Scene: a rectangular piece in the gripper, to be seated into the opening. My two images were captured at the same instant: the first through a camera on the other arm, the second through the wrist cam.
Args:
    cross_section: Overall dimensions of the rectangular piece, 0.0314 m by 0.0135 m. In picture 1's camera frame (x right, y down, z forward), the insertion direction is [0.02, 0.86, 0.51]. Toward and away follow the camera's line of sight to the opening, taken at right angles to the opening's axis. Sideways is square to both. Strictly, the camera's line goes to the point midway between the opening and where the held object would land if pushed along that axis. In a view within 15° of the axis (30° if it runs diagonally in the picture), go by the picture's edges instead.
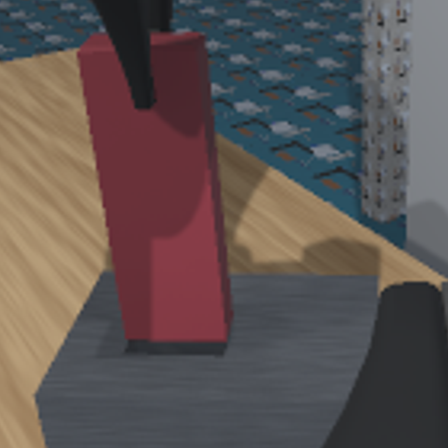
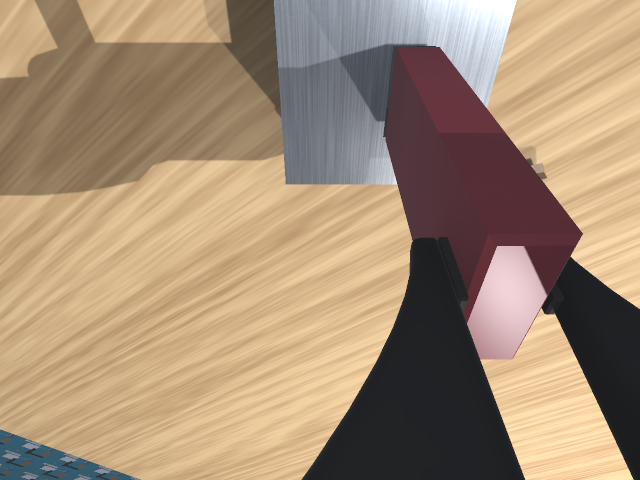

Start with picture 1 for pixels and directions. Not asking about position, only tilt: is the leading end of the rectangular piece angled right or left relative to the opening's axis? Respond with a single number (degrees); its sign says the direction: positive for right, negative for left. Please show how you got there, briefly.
Leading end at (180, 331)
50 mm back along its center line: (161, 185)
If it were straight, that would be at (163, 185)
The difference has a component of 2.2 px left
At about 3.54 px/mm, that's 2.2 / 3.54 = 0.6 mm
Its back end leans asin(0.6 / 50) = 1° that way, so its leading end points right
=> +1

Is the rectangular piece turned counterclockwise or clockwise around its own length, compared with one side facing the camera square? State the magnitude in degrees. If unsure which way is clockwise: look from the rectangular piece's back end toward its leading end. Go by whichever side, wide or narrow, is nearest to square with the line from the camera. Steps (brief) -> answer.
Across its leading end, its midline runs from (135, 330) to (226, 331)
Square to the camera, that would run from (134, 337) to (226, 324)
So it's rolled about 16° clockwise
=> clockwise, 16°

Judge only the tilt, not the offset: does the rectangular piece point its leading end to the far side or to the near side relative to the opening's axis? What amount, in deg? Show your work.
If it were straight, the rectangular piece would be seen about 57° from end-on
It's seen about 57° from end-on
Its back end leans 57 - 57 = 0°
=> 0°

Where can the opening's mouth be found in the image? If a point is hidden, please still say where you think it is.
(177, 342)

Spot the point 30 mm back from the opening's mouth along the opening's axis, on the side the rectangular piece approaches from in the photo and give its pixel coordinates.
(167, 259)

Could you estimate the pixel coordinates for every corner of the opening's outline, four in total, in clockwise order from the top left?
(134, 329), (231, 331), (224, 356), (123, 353)

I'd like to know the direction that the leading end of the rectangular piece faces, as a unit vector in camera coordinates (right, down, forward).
[0.03, 0.86, 0.52]

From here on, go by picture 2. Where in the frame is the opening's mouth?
(407, 94)

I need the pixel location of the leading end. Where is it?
(409, 95)

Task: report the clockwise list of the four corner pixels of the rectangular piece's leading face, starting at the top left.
(398, 50), (434, 50), (419, 135), (388, 135)

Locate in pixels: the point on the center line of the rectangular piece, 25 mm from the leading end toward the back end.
(424, 128)

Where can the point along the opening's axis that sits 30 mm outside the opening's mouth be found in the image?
(424, 133)

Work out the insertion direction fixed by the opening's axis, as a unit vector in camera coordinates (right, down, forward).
[0.00, -0.65, 0.76]

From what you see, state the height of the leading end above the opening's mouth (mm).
4.2 mm

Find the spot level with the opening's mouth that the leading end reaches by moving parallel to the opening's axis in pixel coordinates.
(407, 91)

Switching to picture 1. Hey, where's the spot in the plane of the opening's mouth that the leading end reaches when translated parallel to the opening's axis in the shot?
(182, 342)
